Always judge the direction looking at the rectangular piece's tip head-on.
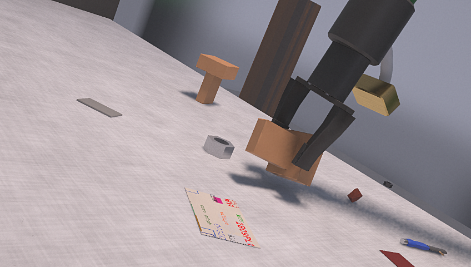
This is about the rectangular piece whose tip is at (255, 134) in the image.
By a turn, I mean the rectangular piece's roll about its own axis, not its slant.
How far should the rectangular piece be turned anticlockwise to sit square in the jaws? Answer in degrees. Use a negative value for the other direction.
-18
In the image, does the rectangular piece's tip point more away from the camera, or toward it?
toward
